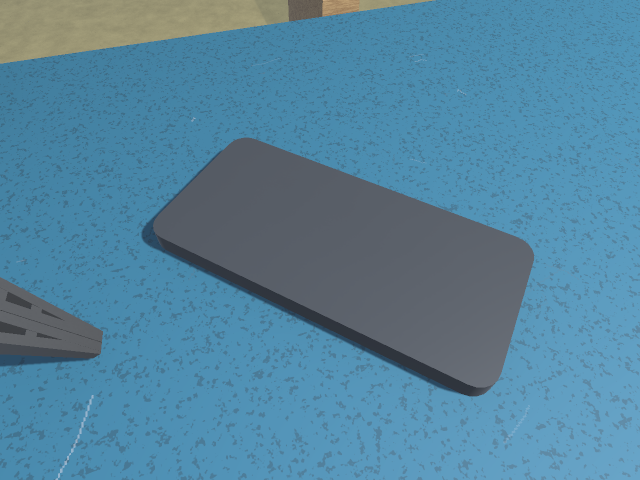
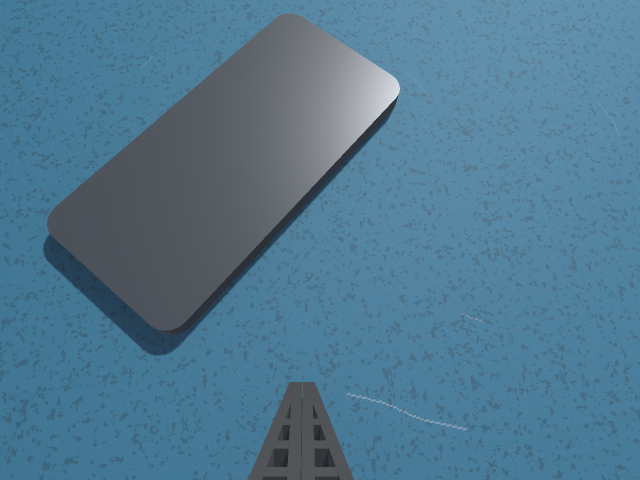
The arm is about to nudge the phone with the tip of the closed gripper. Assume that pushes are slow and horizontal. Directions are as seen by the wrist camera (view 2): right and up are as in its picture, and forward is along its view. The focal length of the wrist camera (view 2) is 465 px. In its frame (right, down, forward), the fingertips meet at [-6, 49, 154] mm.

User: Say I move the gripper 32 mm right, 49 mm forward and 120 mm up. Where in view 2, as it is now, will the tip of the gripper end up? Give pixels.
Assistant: [380, 76]

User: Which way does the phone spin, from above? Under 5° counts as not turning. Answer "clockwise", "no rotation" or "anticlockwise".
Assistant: anticlockwise

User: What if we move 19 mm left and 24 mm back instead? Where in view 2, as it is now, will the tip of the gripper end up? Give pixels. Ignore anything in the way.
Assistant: [231, 415]

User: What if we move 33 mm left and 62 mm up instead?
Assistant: [201, 199]

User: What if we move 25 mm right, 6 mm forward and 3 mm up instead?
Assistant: [375, 373]

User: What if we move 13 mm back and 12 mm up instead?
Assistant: [300, 359]
